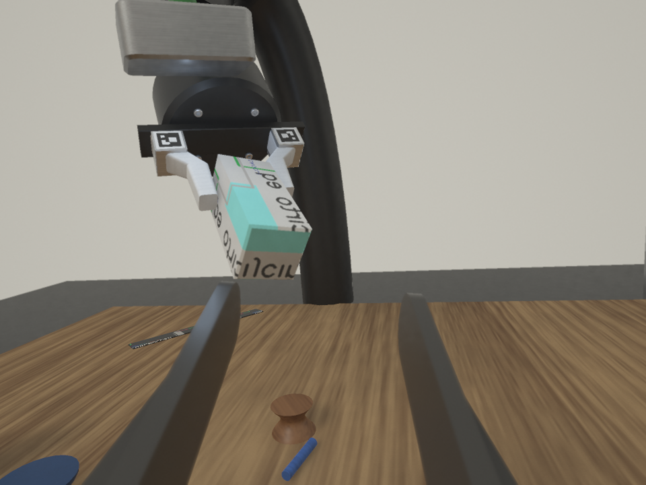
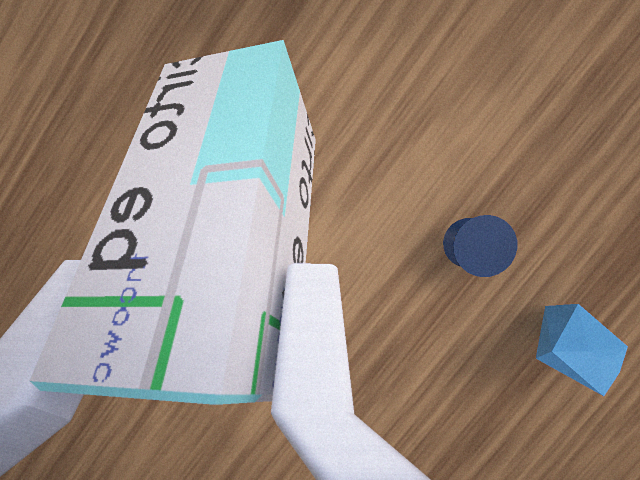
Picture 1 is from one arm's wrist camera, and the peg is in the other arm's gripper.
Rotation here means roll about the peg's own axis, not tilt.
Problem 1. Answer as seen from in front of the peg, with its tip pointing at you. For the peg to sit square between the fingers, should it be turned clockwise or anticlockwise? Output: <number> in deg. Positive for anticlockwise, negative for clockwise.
12
